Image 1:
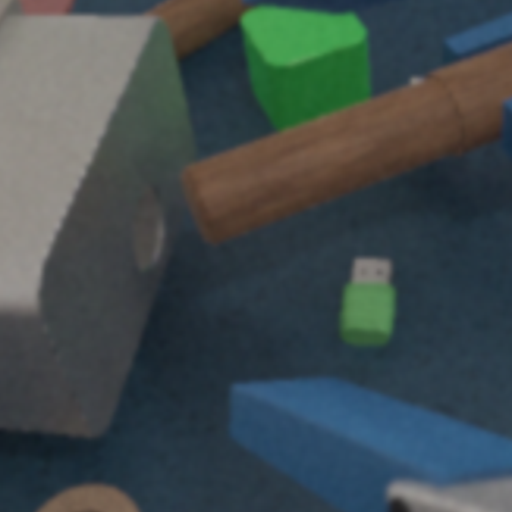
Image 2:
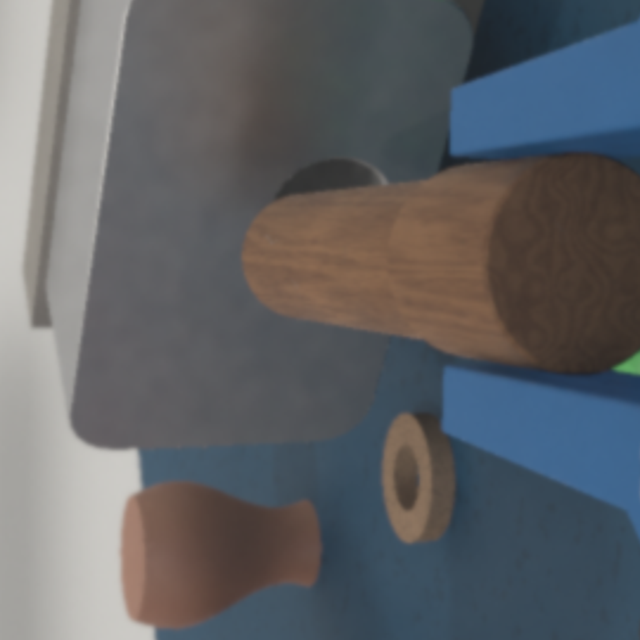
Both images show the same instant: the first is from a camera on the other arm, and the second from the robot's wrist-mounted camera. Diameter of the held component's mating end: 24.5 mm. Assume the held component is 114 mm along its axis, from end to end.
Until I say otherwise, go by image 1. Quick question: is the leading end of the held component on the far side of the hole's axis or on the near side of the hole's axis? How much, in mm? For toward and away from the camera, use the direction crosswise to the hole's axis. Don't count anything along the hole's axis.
8 mm to the near side
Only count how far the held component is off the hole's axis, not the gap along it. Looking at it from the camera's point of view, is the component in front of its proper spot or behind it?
front
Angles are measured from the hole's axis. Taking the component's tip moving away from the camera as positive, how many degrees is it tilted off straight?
-24°
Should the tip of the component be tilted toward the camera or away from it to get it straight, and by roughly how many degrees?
Away from the camera, 24°
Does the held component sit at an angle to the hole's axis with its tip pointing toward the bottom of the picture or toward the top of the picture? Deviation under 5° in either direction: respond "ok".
Down
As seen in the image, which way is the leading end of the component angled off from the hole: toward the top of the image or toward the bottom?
bottom
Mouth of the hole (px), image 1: (149, 228)
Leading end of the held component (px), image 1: (193, 208)
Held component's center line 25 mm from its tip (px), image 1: (271, 179)
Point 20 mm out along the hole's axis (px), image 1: (212, 232)
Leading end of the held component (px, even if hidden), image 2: (300, 256)
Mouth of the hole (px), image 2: (331, 211)
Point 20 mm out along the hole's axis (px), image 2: (357, 264)
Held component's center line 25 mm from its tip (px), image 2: (341, 257)
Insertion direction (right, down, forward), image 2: [-0.38, -0.55, 0.74]
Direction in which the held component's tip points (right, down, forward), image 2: [-0.47, 0.00, 0.88]
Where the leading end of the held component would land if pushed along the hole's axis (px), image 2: (281, 213)
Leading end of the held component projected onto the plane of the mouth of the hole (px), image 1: (141, 205)
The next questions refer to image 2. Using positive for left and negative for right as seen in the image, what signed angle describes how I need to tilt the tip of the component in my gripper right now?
-17°
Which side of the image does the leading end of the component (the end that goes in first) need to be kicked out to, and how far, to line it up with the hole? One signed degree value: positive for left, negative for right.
-17°
